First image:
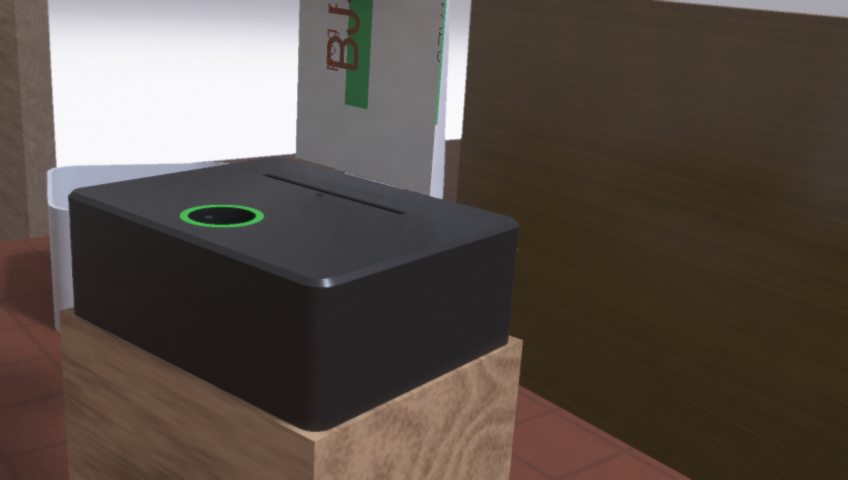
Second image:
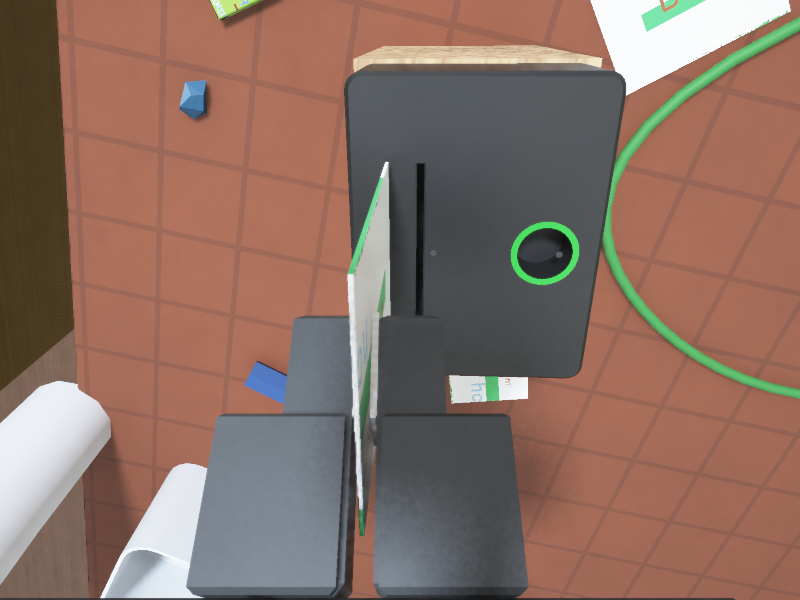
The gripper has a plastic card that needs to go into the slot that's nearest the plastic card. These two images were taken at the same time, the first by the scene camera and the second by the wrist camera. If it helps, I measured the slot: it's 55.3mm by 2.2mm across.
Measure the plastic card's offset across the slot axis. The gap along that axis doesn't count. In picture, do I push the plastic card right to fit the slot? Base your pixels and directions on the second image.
Yes
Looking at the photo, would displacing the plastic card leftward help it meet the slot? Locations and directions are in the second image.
No
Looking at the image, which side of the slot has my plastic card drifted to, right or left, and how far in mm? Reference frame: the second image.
Left, 9.9 mm
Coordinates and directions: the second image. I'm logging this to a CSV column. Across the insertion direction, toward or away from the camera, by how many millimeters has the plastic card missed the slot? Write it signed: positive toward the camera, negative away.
0.9
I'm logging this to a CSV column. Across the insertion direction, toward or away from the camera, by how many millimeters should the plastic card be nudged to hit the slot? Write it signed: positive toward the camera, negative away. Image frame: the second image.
-0.9
